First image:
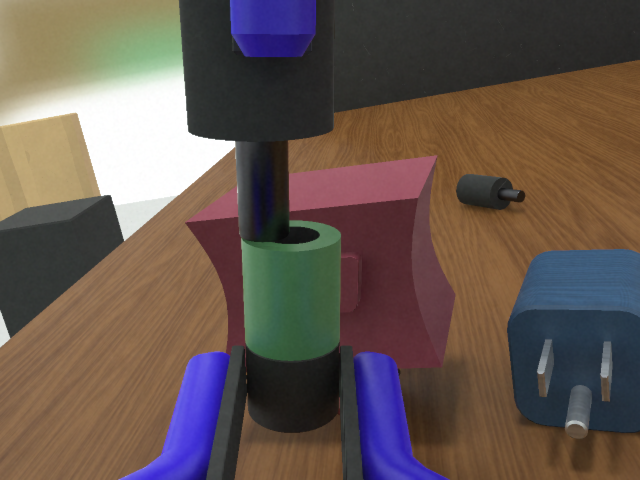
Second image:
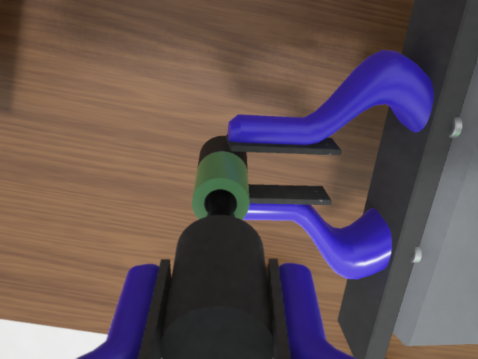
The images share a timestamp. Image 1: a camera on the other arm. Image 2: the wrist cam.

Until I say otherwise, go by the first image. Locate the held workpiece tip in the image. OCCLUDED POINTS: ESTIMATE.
(264, 234)
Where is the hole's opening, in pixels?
(291, 234)
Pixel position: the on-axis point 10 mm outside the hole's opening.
(290, 152)
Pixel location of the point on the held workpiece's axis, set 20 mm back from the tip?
(259, 62)
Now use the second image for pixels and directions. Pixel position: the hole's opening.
(220, 203)
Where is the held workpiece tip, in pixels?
(220, 217)
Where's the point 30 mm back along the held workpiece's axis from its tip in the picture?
(218, 315)
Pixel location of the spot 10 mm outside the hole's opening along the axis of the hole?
(219, 229)
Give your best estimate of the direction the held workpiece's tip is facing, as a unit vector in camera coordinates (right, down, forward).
[-0.02, -0.45, 0.89]
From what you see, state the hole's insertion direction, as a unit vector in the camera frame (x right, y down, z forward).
[0.00, -0.44, 0.90]
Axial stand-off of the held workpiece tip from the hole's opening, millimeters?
0 mm
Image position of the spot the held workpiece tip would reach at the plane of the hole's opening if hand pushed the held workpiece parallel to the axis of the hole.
(220, 217)
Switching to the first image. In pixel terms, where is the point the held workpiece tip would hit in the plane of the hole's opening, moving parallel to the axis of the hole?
(264, 235)
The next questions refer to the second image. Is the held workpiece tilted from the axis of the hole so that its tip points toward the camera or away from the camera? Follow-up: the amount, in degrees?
0°
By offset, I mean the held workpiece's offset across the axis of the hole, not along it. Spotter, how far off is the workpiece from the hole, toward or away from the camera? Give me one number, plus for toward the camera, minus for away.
-3 mm
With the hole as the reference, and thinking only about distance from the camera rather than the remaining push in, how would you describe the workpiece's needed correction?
Closer to the camera
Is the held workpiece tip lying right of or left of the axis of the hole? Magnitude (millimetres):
0 mm
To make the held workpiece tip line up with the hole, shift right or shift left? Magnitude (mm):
0 mm
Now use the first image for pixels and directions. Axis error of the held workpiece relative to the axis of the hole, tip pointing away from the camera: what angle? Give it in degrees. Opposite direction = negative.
1
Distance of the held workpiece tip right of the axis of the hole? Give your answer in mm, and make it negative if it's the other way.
-3
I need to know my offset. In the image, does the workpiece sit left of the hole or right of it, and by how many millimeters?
Left of it, 3 mm
